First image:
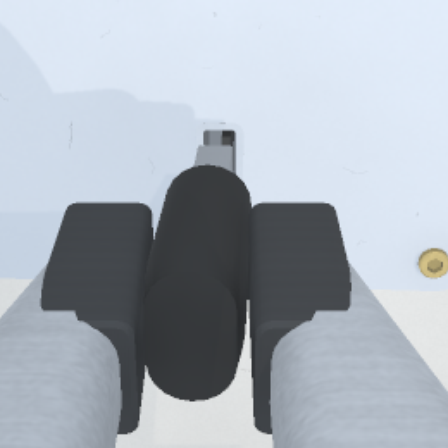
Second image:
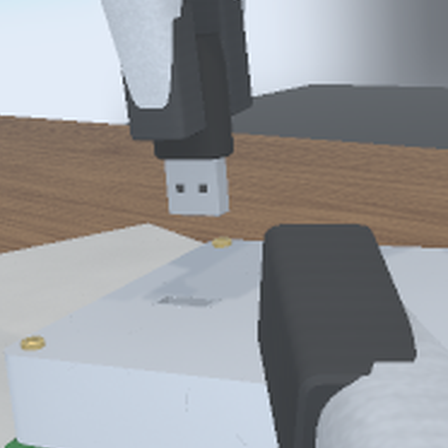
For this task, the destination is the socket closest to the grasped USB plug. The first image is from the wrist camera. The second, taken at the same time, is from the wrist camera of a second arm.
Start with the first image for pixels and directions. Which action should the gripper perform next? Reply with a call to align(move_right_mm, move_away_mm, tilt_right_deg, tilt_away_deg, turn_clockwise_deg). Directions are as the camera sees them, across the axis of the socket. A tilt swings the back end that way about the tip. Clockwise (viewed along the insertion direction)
align(0.2, 5.9, 0, 0, 0)
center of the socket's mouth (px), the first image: (219, 167)
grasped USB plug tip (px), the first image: (215, 187)
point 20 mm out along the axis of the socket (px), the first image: (210, 227)
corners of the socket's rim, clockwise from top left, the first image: (203, 129), (235, 130), (235, 204), (204, 203)
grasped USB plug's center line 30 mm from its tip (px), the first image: (196, 306)
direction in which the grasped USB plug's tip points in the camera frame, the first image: [0.06, -0.46, 0.88]
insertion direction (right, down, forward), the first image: [0.06, -0.47, 0.88]
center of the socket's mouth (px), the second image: (185, 301)
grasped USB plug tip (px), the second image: (199, 213)
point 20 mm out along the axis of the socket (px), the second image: (176, 210)
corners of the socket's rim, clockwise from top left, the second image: (155, 302), (167, 296), (216, 300), (205, 306)
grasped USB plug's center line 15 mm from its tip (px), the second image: (193, 141)
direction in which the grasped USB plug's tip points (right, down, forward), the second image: [0.10, 0.96, 0.26]
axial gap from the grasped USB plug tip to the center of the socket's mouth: 19.7 mm
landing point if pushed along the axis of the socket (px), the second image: (208, 304)
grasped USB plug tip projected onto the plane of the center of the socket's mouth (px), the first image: (224, 132)
